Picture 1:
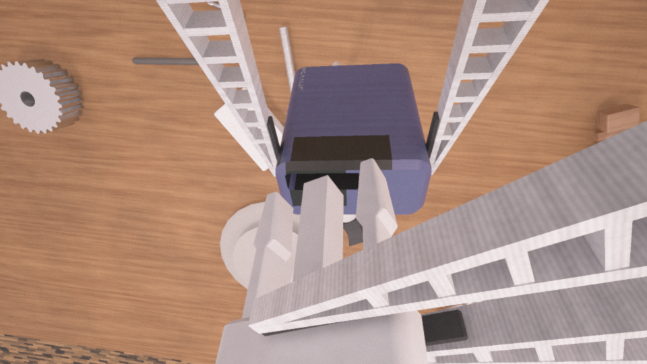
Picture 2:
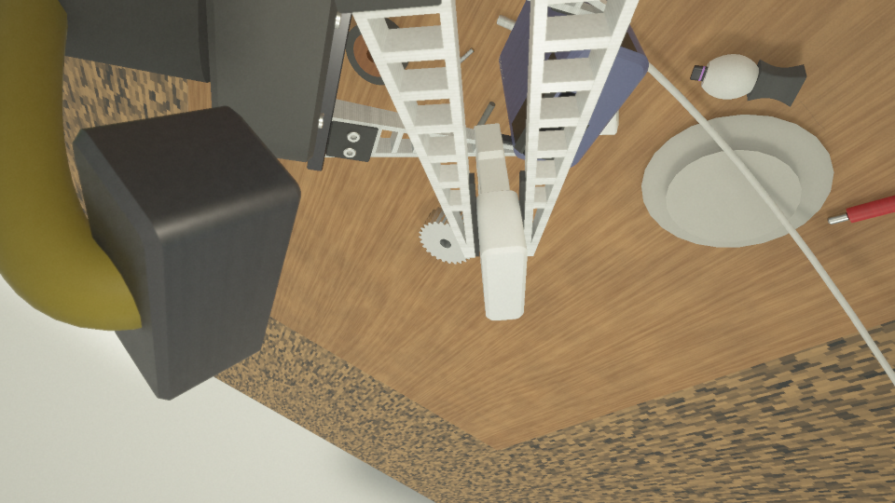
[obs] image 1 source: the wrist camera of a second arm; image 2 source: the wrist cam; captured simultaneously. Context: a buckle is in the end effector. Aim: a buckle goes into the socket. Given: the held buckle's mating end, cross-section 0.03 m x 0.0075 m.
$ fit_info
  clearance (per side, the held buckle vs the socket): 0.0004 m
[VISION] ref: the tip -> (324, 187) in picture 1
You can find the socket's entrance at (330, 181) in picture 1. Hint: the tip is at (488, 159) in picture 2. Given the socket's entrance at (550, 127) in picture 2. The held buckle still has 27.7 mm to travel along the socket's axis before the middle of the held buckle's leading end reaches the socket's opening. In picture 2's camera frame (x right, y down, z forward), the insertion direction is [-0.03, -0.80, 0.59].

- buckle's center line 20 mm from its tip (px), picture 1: (319, 268)
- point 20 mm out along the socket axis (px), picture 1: (328, 230)
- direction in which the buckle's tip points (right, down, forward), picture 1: [0.05, -0.74, 0.67]
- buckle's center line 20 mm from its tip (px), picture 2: (494, 206)
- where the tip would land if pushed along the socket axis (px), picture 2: (481, 104)
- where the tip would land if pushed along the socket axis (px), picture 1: (328, 114)
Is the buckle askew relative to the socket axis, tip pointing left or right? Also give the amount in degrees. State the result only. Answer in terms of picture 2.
left, 1°
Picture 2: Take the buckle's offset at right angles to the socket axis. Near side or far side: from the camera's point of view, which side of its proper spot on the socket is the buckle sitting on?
Near side
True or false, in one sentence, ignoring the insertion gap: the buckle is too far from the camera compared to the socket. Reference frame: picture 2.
False, it is not too far from the camera.
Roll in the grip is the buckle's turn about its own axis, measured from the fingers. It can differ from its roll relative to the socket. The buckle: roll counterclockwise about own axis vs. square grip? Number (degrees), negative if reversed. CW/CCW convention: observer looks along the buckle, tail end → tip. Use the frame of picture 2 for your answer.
0
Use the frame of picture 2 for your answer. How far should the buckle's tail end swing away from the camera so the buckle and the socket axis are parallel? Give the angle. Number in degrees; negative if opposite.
0
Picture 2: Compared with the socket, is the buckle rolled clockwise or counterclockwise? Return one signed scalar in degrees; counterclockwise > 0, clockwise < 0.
25
